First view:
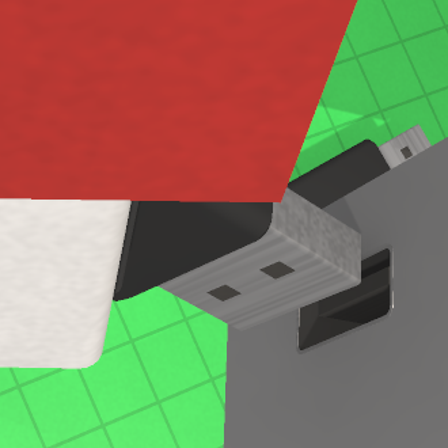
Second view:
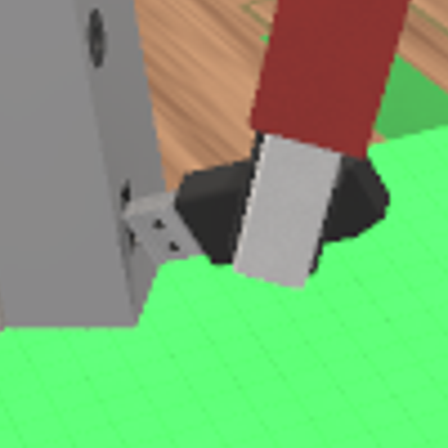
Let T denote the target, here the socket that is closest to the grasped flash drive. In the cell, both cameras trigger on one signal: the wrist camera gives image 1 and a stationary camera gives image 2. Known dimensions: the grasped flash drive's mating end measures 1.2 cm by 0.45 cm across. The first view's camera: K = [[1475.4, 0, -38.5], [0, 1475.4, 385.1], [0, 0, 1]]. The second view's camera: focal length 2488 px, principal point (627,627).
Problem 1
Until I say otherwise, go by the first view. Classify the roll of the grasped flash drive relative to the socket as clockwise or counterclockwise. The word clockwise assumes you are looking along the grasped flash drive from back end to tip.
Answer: Counterclockwise

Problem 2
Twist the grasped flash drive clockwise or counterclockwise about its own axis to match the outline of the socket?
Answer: Clockwise

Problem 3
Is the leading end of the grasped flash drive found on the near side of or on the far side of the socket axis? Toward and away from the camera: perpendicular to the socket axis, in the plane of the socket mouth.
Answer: Far side

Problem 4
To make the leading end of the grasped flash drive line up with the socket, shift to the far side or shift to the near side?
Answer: Near side

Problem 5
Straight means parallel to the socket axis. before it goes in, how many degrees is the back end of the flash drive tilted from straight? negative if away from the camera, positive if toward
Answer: +14.1°

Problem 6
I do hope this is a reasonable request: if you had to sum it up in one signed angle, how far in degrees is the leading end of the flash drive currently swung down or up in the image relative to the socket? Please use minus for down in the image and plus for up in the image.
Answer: -14.7°

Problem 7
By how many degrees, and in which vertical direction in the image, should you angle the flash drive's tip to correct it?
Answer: 14.7° up
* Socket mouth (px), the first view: (342,301)
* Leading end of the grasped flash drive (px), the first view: (300,284)
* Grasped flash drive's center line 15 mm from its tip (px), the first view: (164,205)
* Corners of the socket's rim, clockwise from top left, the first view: (299,291), (390,246), (390,313), (298,352)
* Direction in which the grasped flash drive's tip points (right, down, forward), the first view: [0.78, 0.35, 0.52]
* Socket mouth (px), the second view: (129,216)
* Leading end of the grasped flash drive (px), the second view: (142,233)
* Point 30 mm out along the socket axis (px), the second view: (294,217)
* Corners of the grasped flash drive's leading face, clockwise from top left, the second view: (128,200), (162,249), (155,266), (121,217)
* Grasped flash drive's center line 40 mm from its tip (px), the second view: (336,190)
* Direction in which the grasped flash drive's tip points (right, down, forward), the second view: [-0.92, 0.12, 0.38]
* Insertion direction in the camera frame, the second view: [-1.00, -0.01, 0.07]
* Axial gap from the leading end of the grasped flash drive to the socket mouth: 2.3 mm
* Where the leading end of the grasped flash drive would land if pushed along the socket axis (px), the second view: (129,233)
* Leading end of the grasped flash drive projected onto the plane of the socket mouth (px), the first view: (325,289)

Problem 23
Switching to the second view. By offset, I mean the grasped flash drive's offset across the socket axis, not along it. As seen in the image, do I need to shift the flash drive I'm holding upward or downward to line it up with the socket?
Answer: upward
